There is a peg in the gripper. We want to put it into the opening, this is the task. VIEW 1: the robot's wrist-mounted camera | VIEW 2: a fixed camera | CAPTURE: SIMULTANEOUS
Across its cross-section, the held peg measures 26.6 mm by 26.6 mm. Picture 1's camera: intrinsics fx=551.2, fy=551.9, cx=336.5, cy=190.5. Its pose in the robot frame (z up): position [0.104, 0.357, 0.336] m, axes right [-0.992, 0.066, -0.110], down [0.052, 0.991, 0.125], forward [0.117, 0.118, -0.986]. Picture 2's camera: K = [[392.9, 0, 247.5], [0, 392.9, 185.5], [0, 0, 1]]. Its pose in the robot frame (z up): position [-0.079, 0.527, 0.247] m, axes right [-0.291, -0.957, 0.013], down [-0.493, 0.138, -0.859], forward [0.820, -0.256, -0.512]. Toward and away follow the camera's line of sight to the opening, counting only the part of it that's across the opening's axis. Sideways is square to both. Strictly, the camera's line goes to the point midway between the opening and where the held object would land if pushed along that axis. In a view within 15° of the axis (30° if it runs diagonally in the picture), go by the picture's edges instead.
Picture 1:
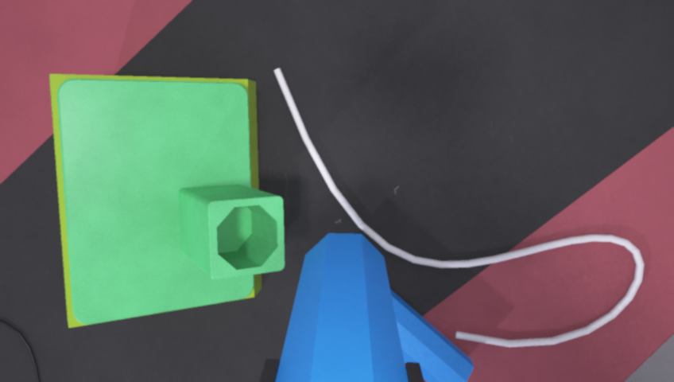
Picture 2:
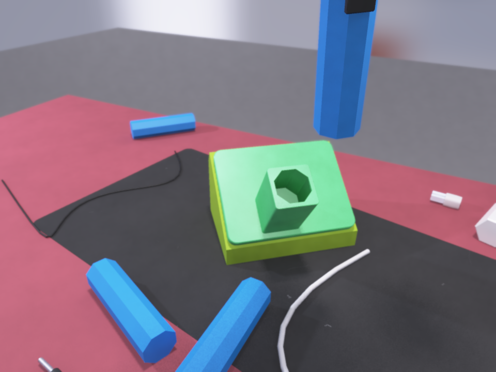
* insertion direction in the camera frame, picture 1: [-0.47, -0.10, 0.87]
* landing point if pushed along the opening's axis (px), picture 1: (253, 227)
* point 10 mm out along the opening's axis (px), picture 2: (296, 180)
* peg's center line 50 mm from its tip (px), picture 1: (342, 340)
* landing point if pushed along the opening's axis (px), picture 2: (298, 188)
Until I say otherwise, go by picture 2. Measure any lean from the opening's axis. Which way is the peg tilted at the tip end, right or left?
Right
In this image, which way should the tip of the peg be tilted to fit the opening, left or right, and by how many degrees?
Left, 22.9 degrees
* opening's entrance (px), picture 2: (292, 185)
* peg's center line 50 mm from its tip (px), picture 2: (344, 47)
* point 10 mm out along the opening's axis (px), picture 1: (255, 241)
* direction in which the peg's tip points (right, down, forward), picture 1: [0.02, -0.21, 0.98]
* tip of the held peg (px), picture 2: (336, 127)
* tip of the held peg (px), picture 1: (344, 271)
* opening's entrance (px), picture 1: (248, 237)
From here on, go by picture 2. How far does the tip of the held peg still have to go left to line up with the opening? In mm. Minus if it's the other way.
+5
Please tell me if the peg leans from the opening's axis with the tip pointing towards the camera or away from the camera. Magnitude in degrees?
towards, 19.7°
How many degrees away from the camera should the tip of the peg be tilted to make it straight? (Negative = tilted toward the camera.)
19.7°
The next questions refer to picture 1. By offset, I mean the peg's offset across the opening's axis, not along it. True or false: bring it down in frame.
True
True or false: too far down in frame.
False
